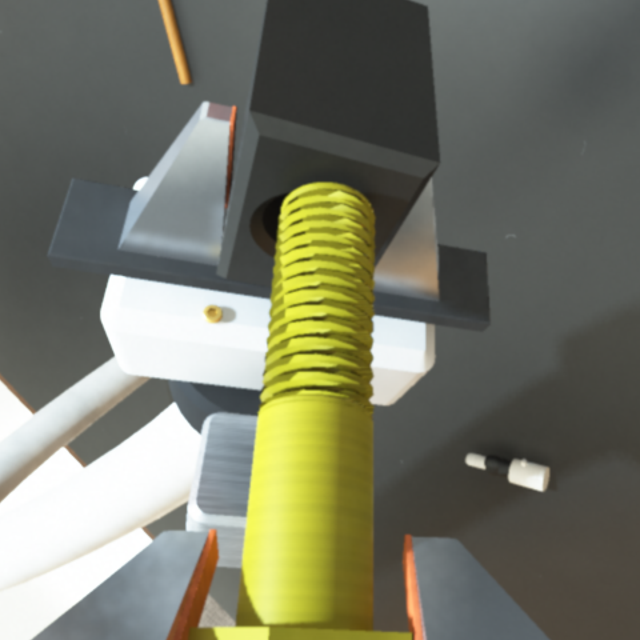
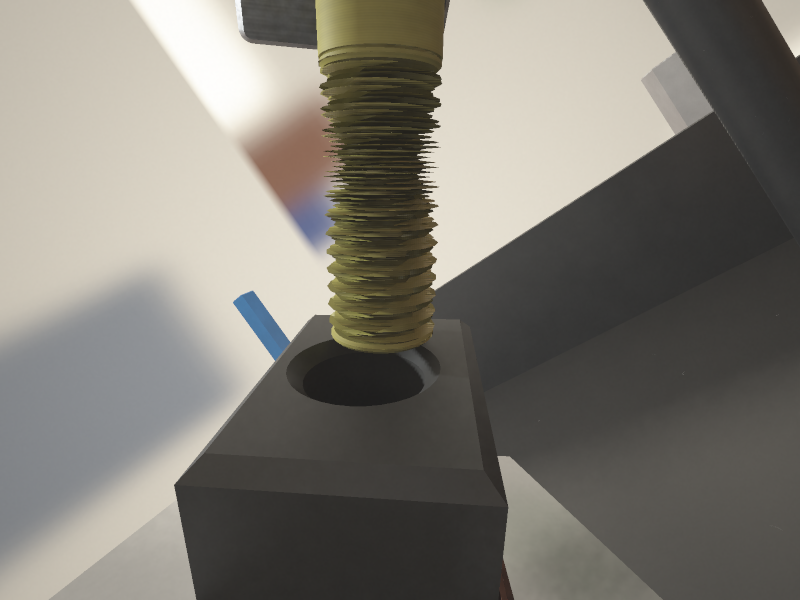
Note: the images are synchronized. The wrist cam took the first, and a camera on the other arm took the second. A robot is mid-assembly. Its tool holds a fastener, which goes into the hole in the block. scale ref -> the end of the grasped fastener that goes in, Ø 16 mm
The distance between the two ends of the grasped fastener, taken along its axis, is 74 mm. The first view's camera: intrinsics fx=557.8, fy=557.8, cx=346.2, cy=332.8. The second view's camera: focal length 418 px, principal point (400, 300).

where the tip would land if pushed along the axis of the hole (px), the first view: (328, 206)
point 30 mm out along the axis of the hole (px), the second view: (359, 128)
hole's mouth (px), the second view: (364, 364)
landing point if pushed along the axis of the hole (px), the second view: (382, 342)
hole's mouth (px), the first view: (307, 232)
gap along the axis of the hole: 1.6 mm
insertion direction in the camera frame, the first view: [0.03, -0.87, 0.49]
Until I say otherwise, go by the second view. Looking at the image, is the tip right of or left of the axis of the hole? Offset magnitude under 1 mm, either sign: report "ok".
right
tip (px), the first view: (327, 213)
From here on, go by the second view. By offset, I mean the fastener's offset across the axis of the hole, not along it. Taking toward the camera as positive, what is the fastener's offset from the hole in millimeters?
-7.4 mm
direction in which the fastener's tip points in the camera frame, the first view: [0.03, -0.87, 0.49]
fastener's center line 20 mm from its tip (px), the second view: (381, 198)
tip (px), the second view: (382, 333)
